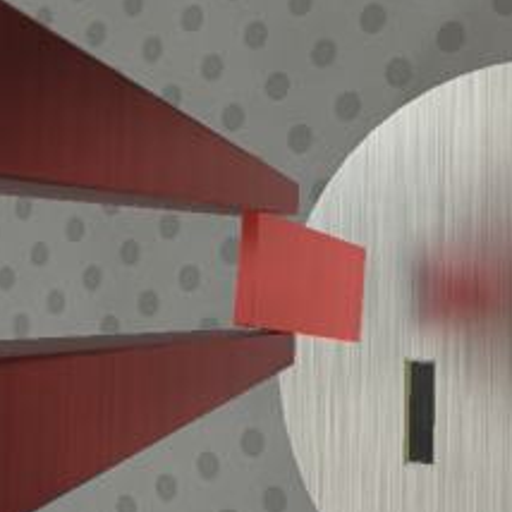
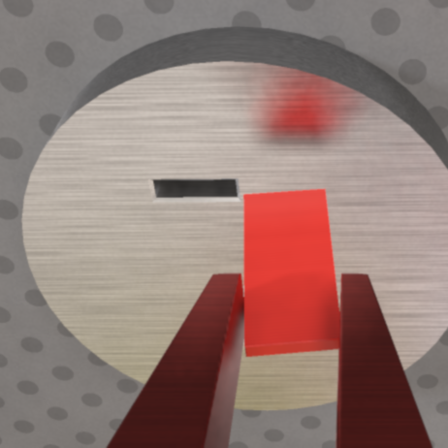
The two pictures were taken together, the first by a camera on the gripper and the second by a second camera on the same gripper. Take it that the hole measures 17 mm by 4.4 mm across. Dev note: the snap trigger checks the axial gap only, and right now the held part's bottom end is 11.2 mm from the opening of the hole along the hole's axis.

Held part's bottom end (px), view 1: x=355, y=295
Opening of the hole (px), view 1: x=419, y=413
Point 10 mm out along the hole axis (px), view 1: x=391, y=419
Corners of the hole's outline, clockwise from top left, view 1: x=408, y=361, x=431, y=362, x=430, y=465, x=407, y=462
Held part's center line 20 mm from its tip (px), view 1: x=301, y=281
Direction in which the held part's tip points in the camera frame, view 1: [0.39, 0.15, 0.91]
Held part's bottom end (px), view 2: x=285, y=196
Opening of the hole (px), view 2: x=195, y=190
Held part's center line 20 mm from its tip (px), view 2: x=289, y=272
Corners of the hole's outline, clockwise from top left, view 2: x=152, y=182, x=235, y=181, x=237, y=199, x=155, y=199
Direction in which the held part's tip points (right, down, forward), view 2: [-0.11, -0.68, 0.73]
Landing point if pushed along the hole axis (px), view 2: x=289, y=164
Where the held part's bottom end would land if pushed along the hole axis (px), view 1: x=388, y=294
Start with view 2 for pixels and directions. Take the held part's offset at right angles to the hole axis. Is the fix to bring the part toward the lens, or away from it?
Away from the lens, 11 mm.
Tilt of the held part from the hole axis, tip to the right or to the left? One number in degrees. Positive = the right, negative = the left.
-8
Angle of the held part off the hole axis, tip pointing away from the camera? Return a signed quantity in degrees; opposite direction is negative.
-5
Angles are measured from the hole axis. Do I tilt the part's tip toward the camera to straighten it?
No.
